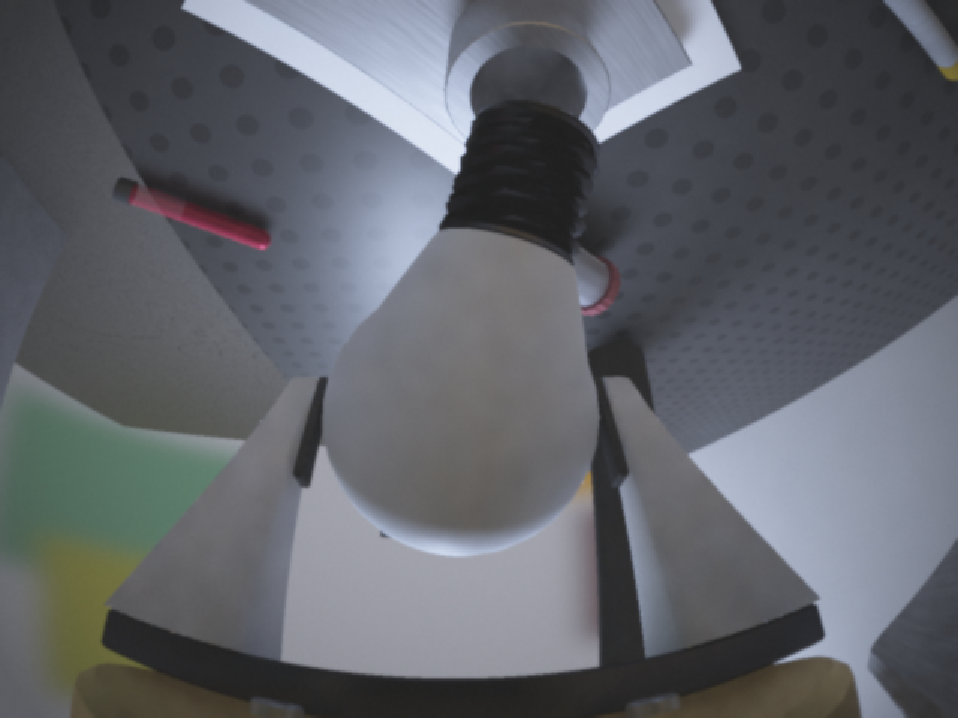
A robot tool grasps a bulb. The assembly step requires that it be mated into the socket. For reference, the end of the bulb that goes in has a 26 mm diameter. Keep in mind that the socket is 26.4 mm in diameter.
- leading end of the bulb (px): (536, 136)
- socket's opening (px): (528, 97)
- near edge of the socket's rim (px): (516, 46)
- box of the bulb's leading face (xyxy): [478, 99, 596, 166]
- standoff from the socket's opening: 16.0 mm
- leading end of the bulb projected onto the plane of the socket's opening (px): (528, 97)

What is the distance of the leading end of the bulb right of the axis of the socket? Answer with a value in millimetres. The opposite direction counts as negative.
-0.1

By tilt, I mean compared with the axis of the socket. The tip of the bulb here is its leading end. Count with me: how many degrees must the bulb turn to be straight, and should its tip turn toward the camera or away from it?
21 degrees, away from the camera.

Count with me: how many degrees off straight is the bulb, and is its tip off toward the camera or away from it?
21 degrees, toward the camera.

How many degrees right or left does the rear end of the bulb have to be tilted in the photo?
22° right.
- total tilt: 30°
